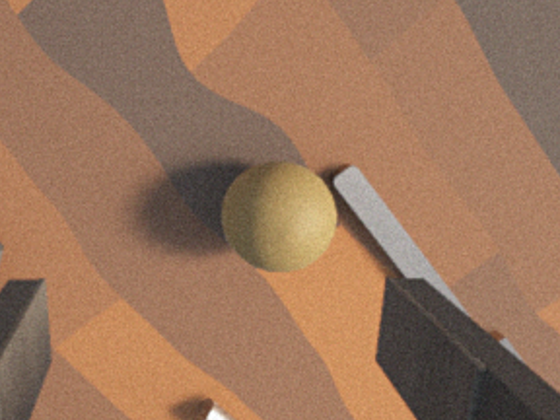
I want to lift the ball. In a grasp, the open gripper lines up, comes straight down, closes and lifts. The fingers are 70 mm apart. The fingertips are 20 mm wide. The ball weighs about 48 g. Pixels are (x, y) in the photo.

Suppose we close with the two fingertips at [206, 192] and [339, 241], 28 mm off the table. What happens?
It's held firmly, and lifts cleanly.
